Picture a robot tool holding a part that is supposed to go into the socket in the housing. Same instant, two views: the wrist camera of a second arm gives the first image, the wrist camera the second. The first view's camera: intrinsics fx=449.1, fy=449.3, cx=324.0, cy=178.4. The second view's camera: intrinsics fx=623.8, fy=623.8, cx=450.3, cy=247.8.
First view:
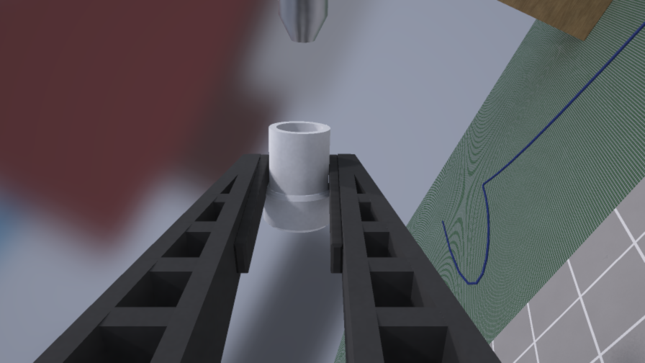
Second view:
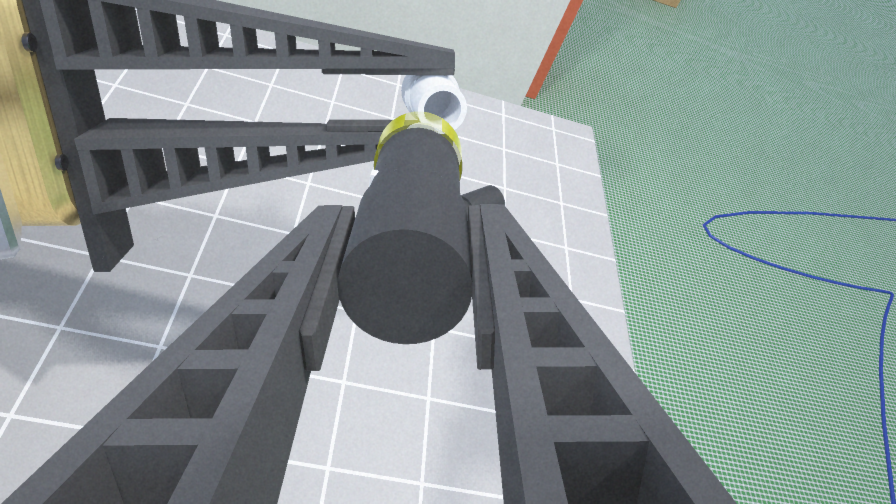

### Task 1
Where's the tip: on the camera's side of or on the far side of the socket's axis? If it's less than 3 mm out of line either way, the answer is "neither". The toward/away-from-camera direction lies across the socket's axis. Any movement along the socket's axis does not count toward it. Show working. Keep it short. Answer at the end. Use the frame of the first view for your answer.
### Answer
The first view: tip at (302, 39), socket at (299, 127)
The second view: tip at (421, 135), socket at (442, 109)
Let g be the gap along the axis, d the offset away from the first view's camera, and s the offset to the right in the first view
s ≈ 0.4 mm
In the first view it looks 17.8 mm out along the axis: 0.98 g + 0.2 d = 17.8
In the second view it looks -8.4 mm across the axis (right is positive): 0.83 d - 0.56 s = -8.4
Solving: g = 20.2 mm, d = -9.9 mm
So: camera's side
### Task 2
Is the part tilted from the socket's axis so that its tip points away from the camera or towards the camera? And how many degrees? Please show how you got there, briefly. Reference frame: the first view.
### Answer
If it were straight, the part would be seen about 89° from end-on
It's seen about 77° from end-on
Its rear end leans 89 - 77 = 12° towards the camera, so its tip points away from the camera
So: 12° away
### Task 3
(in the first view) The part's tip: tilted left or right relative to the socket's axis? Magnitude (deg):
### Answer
1° right
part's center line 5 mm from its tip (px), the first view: (303, 14)
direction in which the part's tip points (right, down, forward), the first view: [-0.03, 0.86, 0.50]
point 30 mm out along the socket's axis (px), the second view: (466, 142)
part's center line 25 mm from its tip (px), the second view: (417, 169)
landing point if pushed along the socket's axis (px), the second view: (409, 113)
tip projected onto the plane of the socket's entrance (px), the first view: (301, 136)
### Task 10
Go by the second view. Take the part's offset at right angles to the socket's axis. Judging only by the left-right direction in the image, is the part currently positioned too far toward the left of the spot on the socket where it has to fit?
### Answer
Yes
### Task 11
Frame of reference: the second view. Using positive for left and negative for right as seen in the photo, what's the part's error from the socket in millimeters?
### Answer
+9.9 mm
